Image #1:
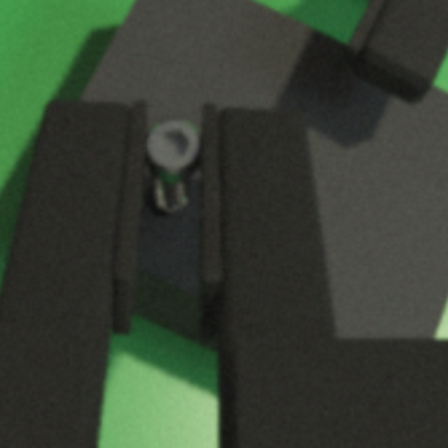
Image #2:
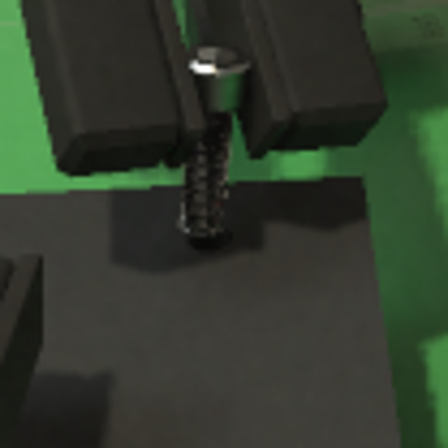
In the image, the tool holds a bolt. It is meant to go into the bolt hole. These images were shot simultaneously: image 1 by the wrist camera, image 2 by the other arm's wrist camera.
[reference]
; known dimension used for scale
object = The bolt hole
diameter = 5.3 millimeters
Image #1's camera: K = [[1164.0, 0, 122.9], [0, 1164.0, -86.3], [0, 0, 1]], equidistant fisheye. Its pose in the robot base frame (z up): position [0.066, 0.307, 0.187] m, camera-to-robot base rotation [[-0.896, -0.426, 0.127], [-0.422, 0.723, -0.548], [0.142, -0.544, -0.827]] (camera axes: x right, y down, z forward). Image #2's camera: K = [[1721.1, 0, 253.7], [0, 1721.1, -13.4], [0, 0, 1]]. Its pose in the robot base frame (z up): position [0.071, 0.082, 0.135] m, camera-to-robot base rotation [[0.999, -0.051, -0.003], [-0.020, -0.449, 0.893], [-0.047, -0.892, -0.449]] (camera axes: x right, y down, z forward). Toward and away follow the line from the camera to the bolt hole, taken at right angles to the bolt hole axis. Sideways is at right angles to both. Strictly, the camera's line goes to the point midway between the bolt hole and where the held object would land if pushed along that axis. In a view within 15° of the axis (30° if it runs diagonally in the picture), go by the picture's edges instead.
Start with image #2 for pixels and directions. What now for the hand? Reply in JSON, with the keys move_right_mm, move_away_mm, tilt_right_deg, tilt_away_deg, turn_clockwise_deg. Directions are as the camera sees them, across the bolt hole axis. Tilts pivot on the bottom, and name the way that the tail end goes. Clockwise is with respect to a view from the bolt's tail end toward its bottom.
{"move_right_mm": 0.9, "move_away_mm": 0.5, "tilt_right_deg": -8, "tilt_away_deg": -4, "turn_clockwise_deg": 0}
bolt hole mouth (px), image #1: (162,200)
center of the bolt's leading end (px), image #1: (171,195)
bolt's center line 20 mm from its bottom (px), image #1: (173,147)
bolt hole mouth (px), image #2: (209,238)
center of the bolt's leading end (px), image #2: (200,226)
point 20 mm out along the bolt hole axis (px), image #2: (198,84)
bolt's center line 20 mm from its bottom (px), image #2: (216,64)
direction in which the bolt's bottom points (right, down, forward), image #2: [-0.09, 0.92, 0.37]
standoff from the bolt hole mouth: 0.20 cm
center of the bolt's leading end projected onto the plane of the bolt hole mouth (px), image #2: (201,241)
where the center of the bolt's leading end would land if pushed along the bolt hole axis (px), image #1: (168,199)
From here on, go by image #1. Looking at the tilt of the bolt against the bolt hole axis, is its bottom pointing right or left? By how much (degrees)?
right, 8°
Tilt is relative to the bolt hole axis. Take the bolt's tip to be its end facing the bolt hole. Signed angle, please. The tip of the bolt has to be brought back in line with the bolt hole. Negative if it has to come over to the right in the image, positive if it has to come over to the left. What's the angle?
8°
